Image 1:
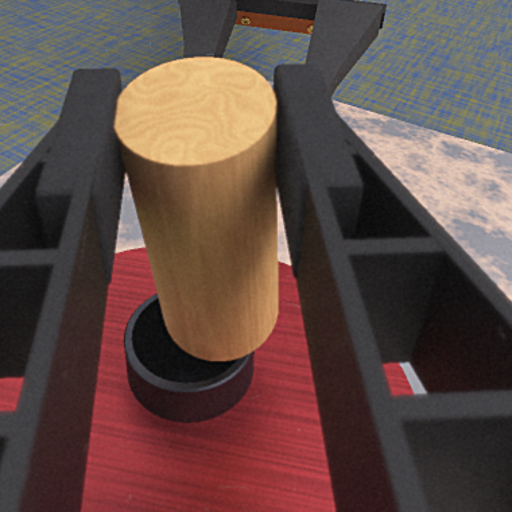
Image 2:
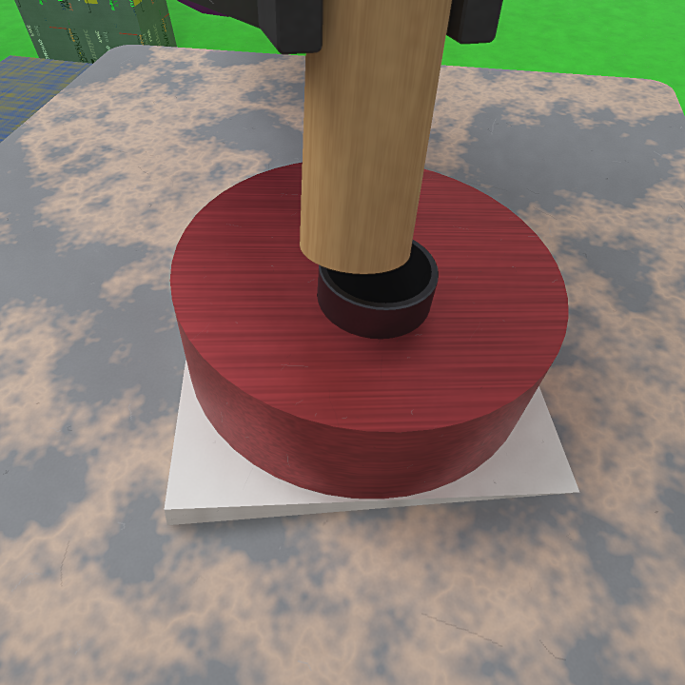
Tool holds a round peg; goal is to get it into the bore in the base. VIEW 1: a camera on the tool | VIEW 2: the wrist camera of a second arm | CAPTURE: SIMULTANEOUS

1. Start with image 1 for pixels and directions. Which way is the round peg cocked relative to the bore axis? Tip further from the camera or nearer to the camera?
further
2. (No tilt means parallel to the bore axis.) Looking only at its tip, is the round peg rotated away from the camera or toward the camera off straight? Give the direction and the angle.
Away from the camera, 12.5°
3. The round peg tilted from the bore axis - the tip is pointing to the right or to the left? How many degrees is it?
right, 4.3°
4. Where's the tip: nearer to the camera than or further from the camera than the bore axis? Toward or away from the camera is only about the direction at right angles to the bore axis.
further
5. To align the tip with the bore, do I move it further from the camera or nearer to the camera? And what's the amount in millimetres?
nearer, 0.6 mm
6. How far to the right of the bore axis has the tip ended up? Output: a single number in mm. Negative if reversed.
7.6
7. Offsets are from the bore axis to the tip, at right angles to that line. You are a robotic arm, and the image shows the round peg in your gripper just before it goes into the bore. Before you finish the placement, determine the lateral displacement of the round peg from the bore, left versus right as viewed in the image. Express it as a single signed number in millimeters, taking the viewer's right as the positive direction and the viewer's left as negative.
+7.6 mm
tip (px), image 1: (220, 304)
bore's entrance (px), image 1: (189, 332)
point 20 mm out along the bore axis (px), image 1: (186, 270)
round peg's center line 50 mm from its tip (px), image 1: (201, 158)
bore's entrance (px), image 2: (378, 265)
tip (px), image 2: (355, 246)
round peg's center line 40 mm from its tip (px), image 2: (372, 66)
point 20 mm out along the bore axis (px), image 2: (389, 200)
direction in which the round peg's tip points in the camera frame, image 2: [-0.07, 0.81, 0.59]
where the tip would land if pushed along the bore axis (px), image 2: (352, 271)
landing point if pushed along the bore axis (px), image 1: (220, 328)
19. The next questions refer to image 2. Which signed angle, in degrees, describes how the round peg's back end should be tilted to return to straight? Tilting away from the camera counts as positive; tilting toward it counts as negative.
-13.2°
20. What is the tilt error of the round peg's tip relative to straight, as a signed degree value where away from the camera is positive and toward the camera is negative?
-13.2°
